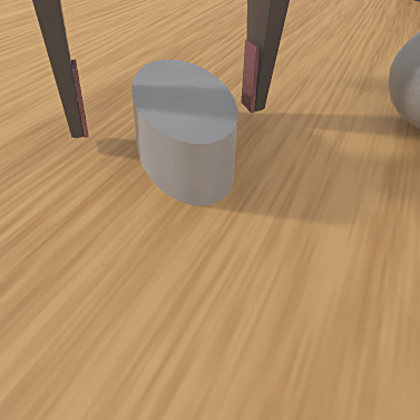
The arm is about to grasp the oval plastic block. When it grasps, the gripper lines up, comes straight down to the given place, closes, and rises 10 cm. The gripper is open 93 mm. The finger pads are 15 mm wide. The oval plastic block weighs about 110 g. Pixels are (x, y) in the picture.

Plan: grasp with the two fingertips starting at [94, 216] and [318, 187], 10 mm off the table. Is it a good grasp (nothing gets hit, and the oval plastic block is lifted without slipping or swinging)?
No.
